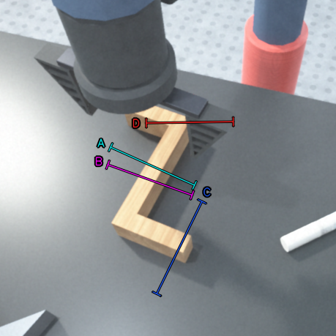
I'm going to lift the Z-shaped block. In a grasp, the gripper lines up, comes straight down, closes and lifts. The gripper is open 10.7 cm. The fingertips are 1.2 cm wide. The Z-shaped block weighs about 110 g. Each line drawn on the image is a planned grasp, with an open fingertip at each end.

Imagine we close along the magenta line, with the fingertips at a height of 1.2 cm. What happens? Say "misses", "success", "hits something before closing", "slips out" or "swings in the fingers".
success
